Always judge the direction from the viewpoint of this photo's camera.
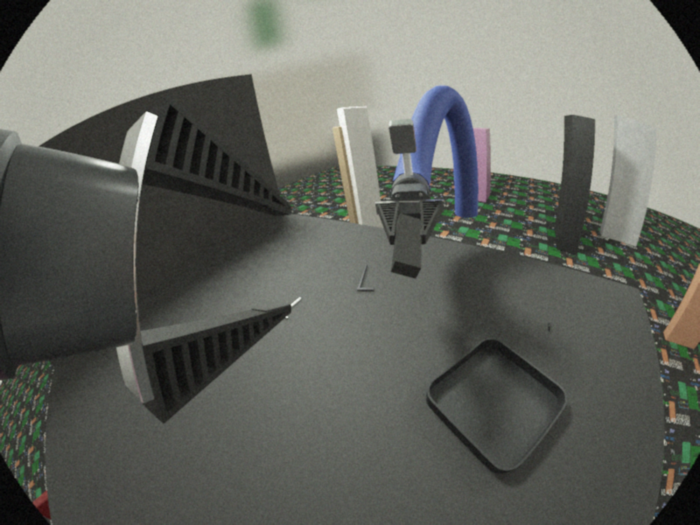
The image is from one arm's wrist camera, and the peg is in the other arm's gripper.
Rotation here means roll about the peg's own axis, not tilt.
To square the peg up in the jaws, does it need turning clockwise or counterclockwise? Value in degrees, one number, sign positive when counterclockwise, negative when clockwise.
21
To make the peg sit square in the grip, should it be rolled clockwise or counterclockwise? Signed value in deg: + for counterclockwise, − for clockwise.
21
